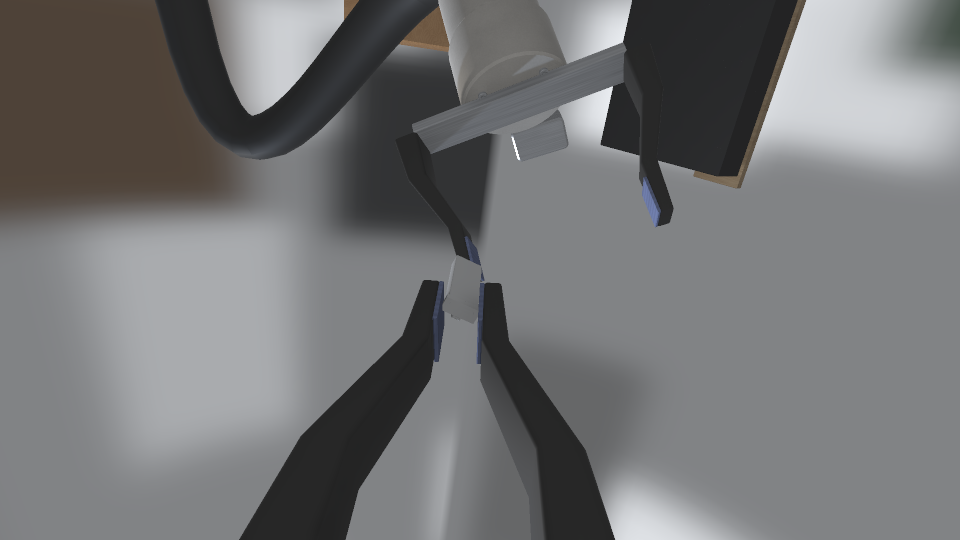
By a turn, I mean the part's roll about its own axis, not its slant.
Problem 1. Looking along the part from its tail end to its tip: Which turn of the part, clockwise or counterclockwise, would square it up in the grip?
Counterclockwise
